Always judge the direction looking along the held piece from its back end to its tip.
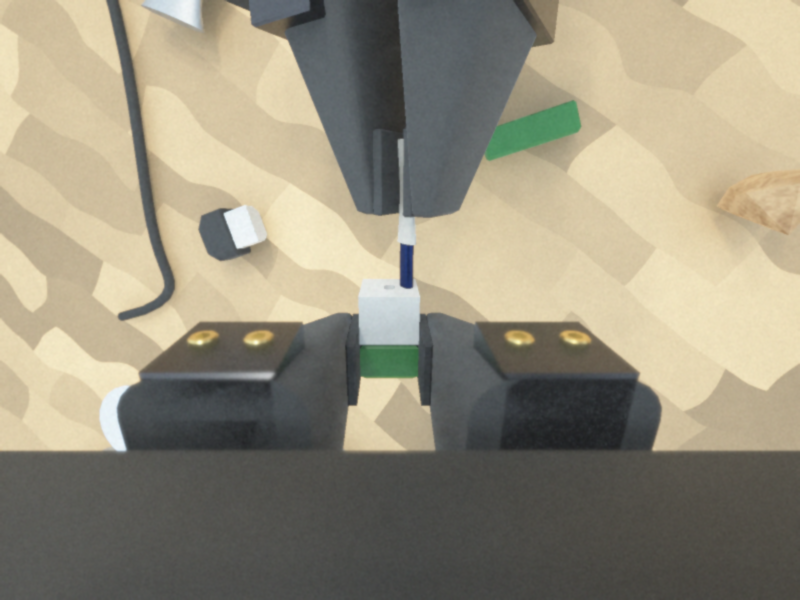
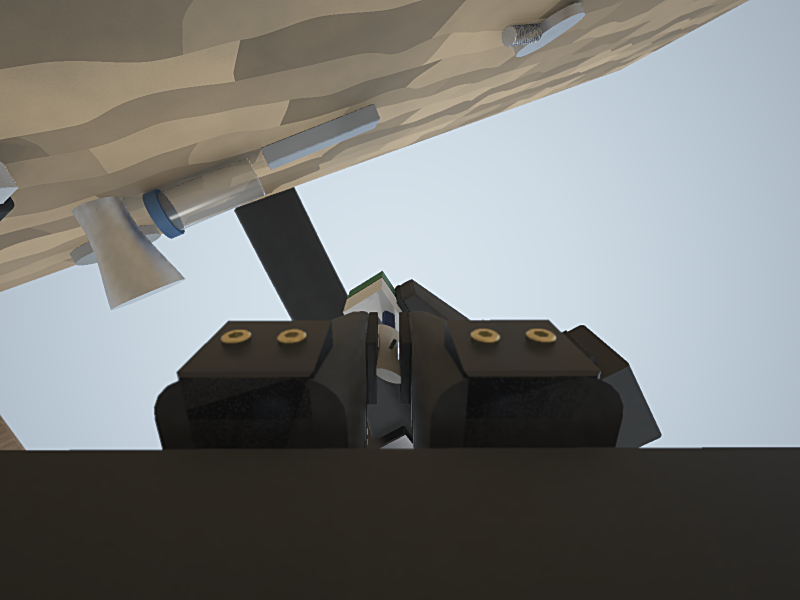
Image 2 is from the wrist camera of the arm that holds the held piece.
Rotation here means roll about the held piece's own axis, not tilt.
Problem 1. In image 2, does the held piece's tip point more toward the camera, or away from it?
away
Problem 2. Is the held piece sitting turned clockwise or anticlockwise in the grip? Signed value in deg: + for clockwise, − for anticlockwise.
26.1
